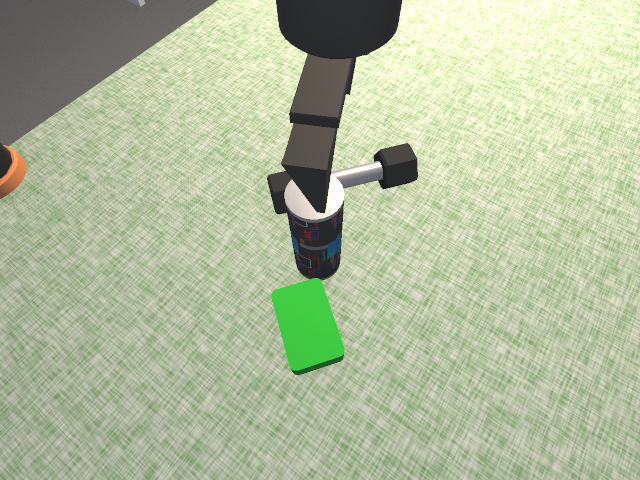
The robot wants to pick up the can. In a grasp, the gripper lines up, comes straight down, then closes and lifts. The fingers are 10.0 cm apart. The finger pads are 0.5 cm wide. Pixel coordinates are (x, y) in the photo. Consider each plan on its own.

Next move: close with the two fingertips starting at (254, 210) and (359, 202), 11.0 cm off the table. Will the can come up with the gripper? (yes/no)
yes

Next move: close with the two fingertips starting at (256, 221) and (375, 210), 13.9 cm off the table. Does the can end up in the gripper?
No.

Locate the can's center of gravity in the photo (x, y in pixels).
(316, 232)

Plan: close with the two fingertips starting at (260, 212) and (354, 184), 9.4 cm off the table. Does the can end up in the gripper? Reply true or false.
false

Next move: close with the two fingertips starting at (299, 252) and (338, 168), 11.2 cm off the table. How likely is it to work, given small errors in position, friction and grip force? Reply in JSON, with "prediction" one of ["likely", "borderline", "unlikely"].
{"prediction": "likely"}

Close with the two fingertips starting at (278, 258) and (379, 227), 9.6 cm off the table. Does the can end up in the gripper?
No.

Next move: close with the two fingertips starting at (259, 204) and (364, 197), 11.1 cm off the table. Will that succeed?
Yes

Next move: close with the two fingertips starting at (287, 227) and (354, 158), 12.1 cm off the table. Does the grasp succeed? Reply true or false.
true

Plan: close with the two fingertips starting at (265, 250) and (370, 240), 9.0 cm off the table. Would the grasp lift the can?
No.

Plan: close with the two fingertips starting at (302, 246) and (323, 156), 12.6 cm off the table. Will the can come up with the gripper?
Yes.
